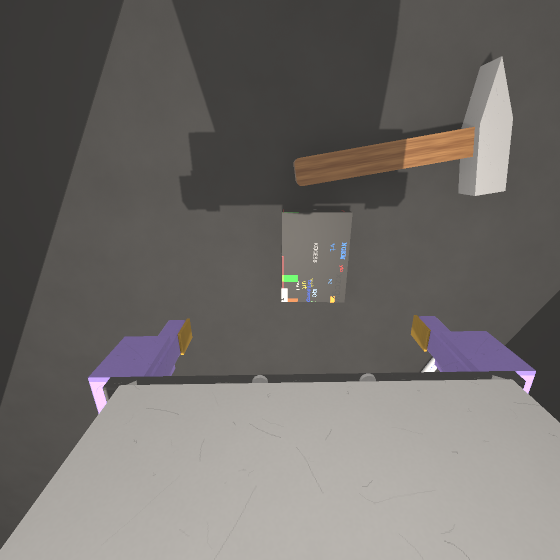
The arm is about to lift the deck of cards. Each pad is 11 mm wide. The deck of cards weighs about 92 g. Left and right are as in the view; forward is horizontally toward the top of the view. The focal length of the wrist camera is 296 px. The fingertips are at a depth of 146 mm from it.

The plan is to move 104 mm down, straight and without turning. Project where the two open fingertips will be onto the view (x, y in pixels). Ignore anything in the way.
[226, 263] and [358, 261]

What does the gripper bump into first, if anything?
Nothing
